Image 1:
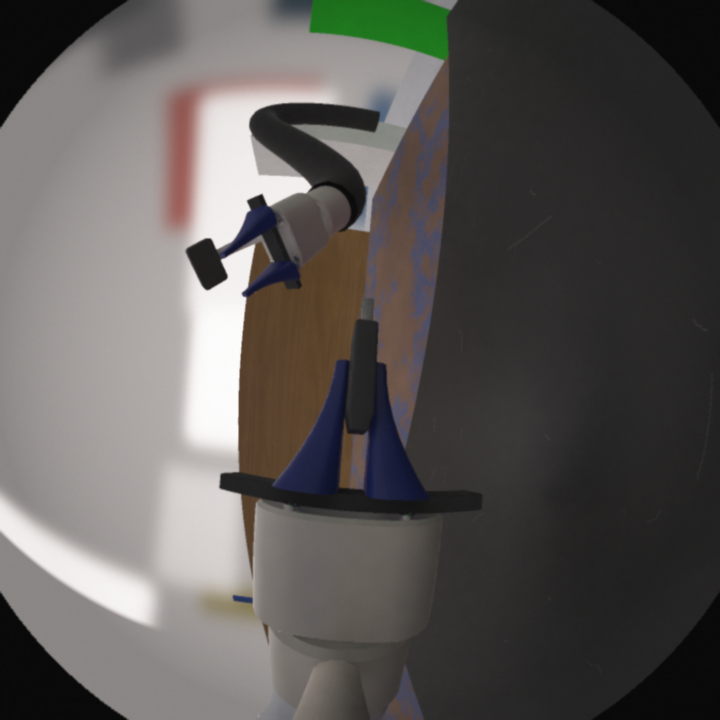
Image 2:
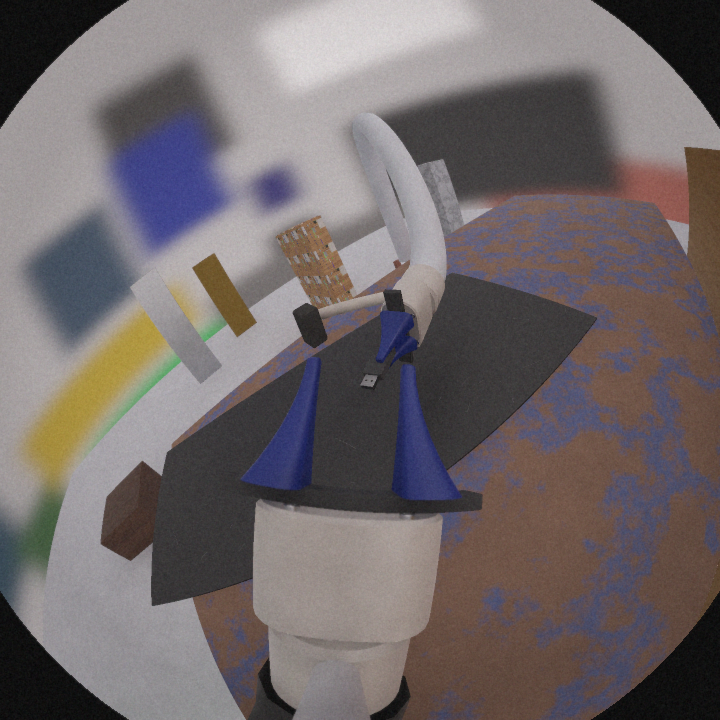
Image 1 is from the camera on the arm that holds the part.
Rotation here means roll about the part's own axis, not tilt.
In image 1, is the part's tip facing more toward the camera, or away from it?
away
